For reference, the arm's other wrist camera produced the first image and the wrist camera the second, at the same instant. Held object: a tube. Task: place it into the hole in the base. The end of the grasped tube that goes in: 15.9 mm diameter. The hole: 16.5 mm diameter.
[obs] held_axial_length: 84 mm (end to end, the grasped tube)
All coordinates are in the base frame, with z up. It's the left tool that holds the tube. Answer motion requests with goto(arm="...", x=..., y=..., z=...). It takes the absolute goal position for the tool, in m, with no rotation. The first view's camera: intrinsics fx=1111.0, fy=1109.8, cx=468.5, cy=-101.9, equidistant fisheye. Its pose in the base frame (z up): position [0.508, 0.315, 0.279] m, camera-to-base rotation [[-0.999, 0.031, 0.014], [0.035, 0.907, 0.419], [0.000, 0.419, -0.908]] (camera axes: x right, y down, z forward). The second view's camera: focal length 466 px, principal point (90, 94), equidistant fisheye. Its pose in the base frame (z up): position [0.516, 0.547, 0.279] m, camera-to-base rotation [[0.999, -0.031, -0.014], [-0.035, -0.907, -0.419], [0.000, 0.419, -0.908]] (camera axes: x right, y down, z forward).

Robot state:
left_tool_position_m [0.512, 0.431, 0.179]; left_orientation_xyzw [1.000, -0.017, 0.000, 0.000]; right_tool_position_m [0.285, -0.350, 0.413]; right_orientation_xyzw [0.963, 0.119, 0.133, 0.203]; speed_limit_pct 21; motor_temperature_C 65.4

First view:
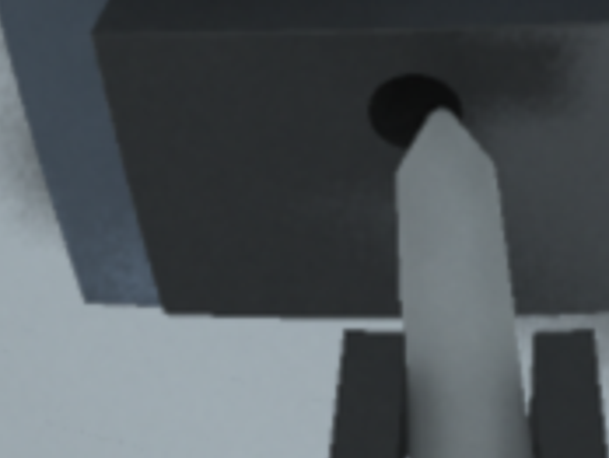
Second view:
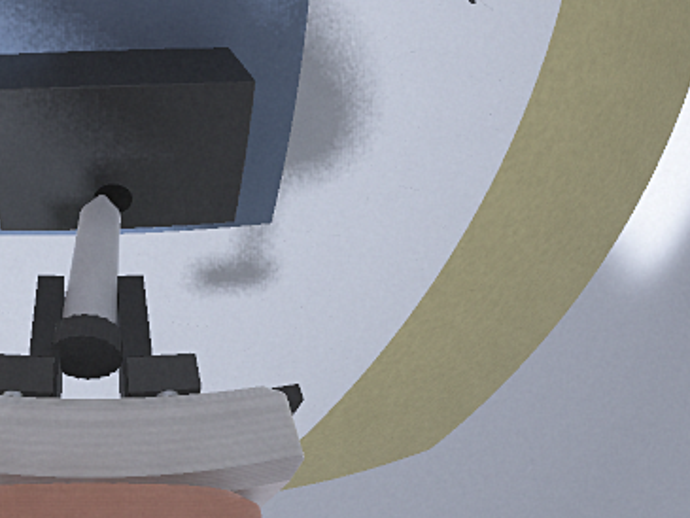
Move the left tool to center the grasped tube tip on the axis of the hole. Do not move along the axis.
goto(arm="left", x=0.516, y=0.430, z=0.179)
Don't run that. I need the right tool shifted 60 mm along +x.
goto(arm="right", x=0.345, y=-0.350, z=0.413)
